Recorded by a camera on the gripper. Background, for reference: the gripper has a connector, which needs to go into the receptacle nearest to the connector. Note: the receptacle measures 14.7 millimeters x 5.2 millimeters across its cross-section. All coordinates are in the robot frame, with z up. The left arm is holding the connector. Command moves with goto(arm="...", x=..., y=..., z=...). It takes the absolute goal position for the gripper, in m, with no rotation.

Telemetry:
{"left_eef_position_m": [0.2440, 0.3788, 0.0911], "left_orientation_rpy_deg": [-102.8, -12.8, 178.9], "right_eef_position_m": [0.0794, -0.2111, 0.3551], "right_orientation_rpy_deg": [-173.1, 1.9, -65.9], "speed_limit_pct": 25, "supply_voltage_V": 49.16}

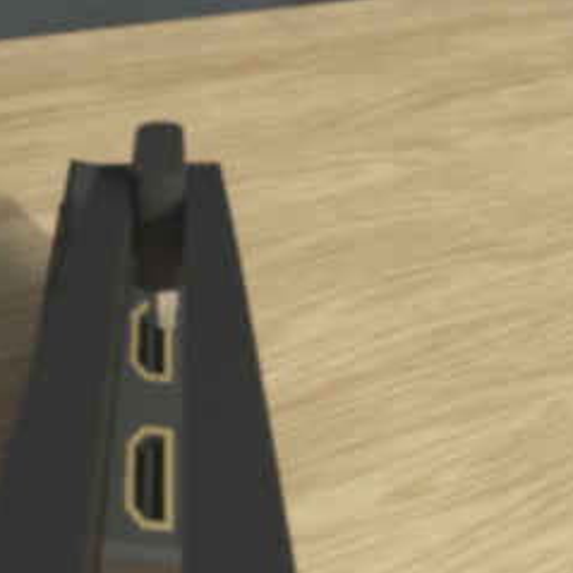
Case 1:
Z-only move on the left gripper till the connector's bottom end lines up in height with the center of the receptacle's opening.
goto(arm="left", x=0.2440, y=0.3788, z=0.0826)

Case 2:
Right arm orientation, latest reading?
[-173.1, 1.9, -65.9]

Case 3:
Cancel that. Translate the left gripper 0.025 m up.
goto(arm="left", x=0.2440, y=0.3788, z=0.1161)
